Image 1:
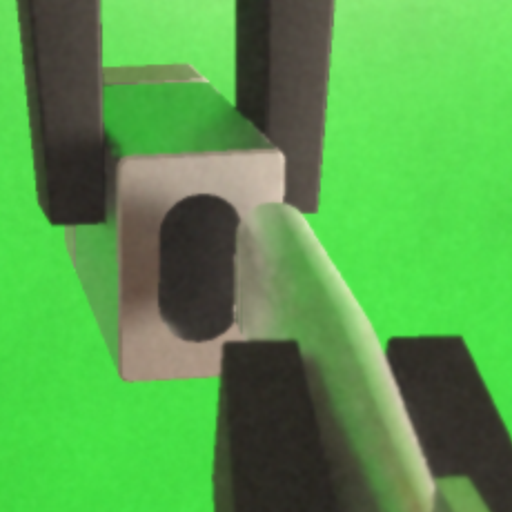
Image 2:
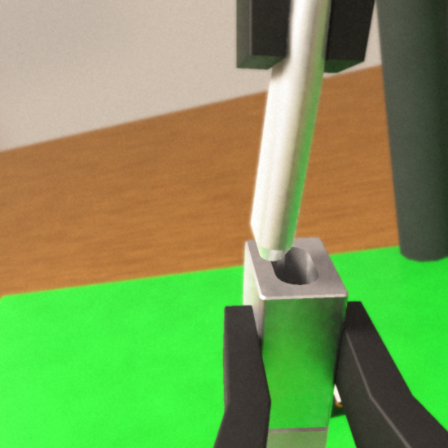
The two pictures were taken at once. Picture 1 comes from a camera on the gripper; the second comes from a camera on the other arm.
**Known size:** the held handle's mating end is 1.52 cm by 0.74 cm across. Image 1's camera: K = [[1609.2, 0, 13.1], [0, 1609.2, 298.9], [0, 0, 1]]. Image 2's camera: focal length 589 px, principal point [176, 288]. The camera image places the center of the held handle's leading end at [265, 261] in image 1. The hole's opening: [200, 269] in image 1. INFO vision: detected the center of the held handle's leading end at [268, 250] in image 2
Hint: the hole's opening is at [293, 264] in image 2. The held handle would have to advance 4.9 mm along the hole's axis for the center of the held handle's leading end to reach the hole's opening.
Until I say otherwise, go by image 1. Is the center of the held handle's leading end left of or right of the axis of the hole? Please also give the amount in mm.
5.8 mm right
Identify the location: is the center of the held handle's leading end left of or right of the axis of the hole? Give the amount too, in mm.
5.8 mm right
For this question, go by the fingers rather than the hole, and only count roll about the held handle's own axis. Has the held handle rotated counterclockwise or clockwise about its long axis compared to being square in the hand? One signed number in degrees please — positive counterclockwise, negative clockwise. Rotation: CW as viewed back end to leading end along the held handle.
0
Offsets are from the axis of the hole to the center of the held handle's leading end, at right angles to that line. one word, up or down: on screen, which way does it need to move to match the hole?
down
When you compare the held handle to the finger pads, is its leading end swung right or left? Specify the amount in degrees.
0 deg
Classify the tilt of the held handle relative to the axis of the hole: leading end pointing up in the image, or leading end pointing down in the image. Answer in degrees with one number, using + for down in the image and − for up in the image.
0
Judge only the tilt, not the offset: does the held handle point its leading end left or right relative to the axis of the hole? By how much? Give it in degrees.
5 deg right
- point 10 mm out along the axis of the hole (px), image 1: [220, 299]
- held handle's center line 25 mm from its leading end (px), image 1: [308, 347]
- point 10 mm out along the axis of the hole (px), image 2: [296, 222]
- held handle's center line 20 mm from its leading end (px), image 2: [283, 158]
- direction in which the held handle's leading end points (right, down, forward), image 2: [-0.05, 0.85, 0.52]
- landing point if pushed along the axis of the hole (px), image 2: [267, 270]
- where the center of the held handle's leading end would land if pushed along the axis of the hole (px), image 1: [254, 247]
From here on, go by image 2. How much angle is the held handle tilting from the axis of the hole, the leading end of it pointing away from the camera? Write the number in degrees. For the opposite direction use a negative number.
-1
